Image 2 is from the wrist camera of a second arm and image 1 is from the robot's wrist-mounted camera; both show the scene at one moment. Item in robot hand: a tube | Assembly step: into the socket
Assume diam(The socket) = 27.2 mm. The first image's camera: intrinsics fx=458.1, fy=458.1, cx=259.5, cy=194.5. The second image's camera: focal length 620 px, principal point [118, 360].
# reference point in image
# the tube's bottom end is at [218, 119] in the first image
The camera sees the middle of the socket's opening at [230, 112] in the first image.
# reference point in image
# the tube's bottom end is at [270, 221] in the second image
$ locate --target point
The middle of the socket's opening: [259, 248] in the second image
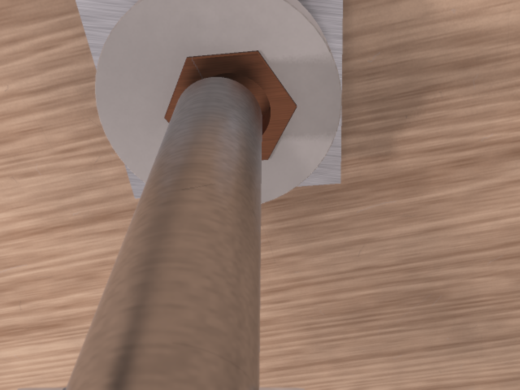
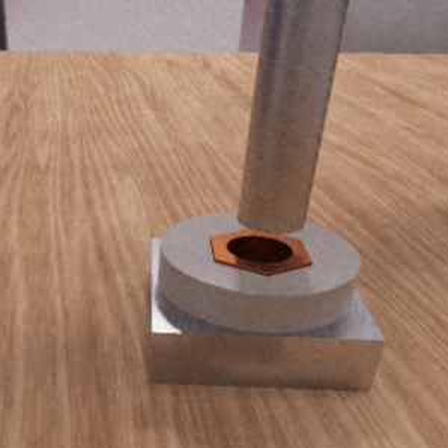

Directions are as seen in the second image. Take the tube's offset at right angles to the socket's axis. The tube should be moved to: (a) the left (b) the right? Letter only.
a
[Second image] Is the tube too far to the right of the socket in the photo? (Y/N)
Y
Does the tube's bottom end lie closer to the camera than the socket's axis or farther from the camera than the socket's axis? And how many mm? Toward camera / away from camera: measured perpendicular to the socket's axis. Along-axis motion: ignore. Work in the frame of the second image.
Farther, 3.1 mm
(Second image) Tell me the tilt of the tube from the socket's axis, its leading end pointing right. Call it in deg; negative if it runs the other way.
0
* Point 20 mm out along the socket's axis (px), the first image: [226, 141]
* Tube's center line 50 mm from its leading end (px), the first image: [200, 217]
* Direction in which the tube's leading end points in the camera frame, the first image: [0.01, -0.57, 0.82]
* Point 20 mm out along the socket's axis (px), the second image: [267, 201]
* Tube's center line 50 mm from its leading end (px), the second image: [292, 87]
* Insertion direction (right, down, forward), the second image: [-0.02, 0.82, 0.57]
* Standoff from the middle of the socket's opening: 11.1 mm
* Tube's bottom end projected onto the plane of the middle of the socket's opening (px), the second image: [266, 246]
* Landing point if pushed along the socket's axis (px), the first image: [221, 104]
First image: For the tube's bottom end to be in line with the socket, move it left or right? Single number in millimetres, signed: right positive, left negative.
3.3
